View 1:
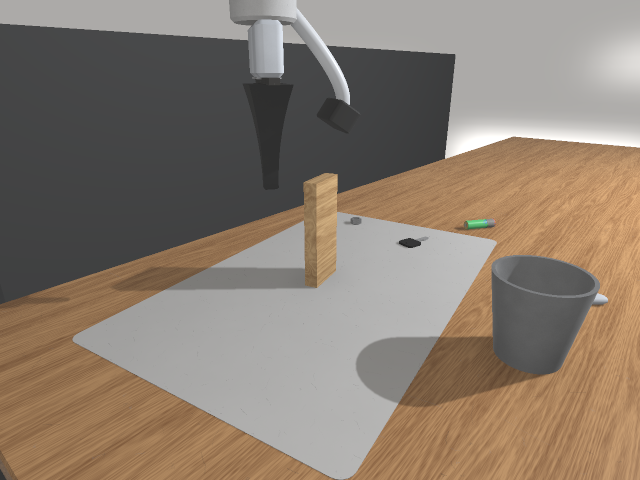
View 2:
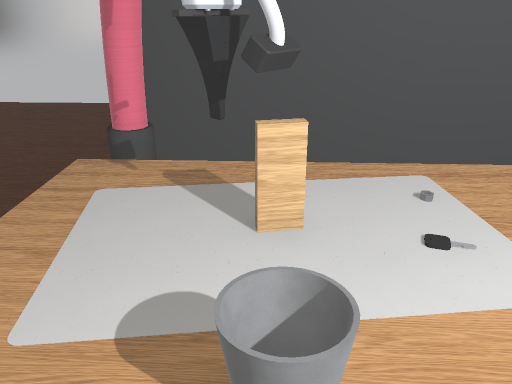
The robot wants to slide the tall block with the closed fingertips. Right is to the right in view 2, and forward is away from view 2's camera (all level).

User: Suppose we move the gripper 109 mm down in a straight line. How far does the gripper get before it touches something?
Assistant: About 61 mm
